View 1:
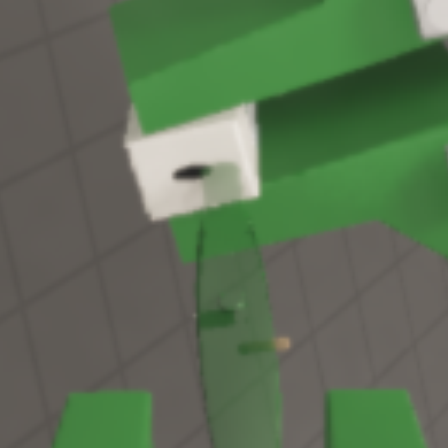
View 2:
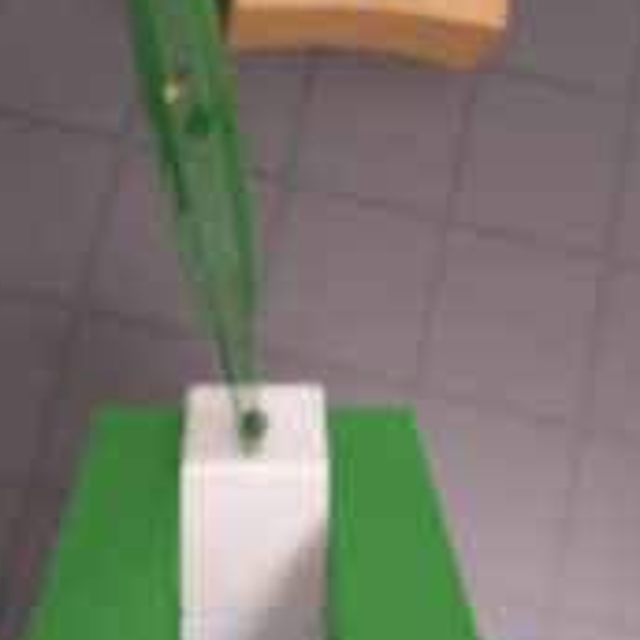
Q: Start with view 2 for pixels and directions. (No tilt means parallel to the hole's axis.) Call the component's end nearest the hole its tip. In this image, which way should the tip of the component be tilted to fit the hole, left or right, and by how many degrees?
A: Left, 10 degrees

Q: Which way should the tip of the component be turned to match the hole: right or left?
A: Left

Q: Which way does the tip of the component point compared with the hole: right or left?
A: Right

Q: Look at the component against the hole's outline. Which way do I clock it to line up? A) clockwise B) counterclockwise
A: B

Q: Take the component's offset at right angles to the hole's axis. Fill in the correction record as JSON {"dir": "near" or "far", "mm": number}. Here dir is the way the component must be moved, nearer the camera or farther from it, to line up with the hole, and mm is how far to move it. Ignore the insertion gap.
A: {"dir": "far", "mm": 3}

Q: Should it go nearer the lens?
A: No

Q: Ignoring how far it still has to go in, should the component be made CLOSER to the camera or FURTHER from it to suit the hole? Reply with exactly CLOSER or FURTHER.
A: FURTHER
